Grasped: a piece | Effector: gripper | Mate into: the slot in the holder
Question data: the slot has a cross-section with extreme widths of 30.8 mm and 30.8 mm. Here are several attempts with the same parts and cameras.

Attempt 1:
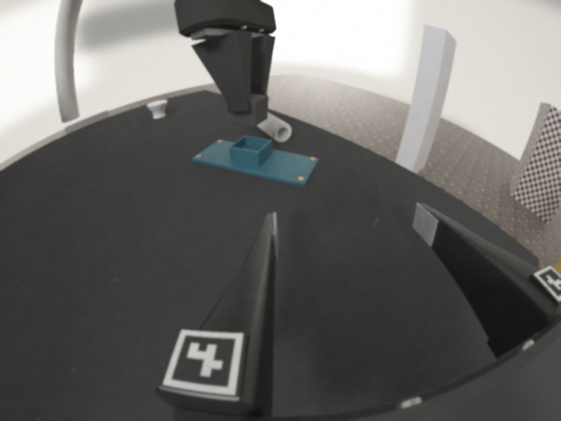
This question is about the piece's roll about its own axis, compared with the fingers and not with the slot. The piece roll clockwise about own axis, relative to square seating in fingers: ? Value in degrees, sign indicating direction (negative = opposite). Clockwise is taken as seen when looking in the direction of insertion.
0
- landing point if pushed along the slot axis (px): (249,144)
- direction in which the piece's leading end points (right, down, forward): [-0.06, 0.77, 0.63]

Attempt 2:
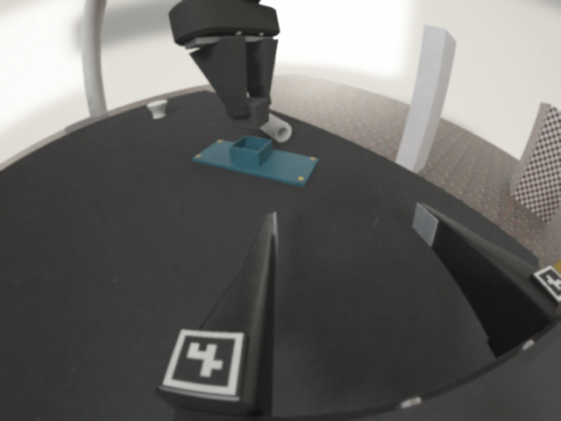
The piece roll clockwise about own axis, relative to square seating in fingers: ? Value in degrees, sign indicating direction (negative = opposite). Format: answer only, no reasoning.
-8
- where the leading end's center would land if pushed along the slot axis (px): (250,143)
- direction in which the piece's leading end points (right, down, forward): [-0.02, 0.76, 0.64]

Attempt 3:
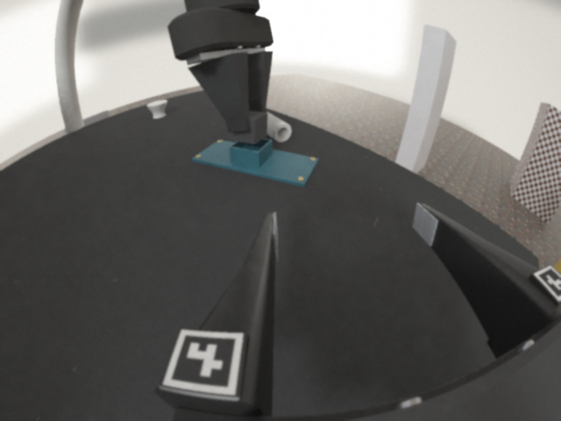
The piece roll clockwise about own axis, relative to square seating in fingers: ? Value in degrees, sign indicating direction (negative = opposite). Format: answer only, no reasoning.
0
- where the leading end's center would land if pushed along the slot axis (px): (248,145)
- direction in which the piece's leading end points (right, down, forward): [-0.05, 0.80, 0.59]

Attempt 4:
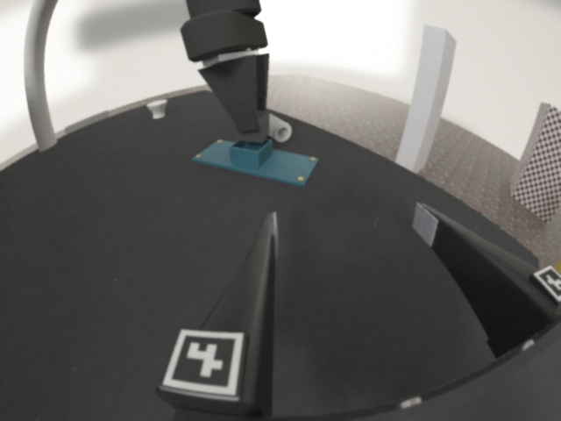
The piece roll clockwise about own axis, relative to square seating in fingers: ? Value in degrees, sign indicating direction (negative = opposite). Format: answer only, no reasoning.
0
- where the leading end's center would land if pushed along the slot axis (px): (253,141)
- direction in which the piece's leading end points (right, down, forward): [-0.02, 0.76, 0.64]

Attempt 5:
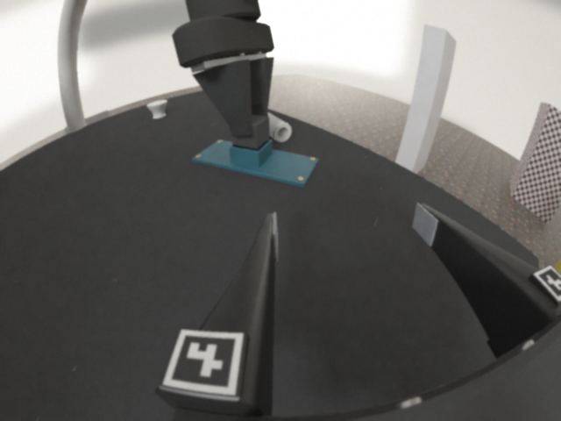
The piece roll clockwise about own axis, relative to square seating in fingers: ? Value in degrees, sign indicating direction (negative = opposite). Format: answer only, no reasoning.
0
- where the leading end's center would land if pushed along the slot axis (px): (251,143)
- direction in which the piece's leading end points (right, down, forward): [-0.02, 0.76, 0.64]

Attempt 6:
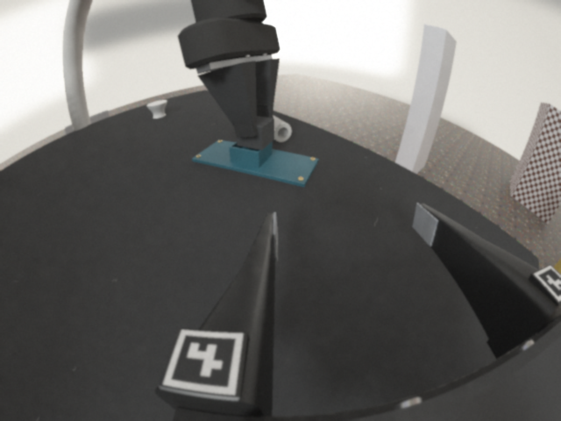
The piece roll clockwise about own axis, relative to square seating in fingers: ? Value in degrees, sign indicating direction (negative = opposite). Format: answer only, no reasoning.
0
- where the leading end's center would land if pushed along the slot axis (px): (255,143)
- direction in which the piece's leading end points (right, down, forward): [-0.02, 0.76, 0.64]

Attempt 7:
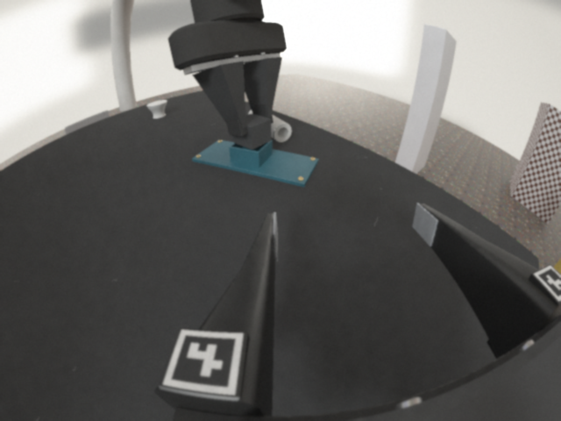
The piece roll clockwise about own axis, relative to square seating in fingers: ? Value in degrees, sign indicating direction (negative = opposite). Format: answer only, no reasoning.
0
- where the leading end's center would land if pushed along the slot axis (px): (251,142)
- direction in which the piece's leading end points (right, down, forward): [0.00, 0.74, 0.67]

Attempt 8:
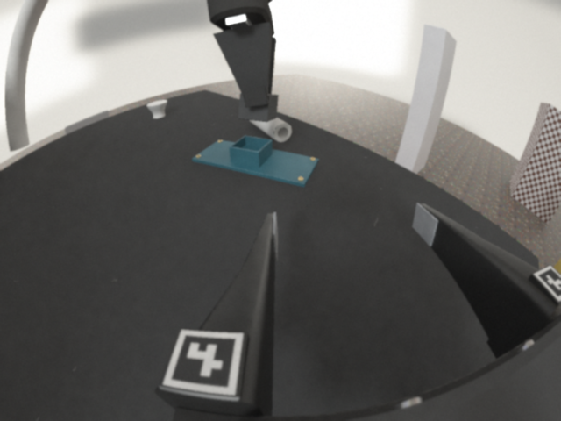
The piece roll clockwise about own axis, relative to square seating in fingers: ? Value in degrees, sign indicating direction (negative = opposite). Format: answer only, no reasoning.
+14
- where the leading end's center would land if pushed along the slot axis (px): (258,144)
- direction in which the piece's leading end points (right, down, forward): [-0.08, 0.86, 0.51]
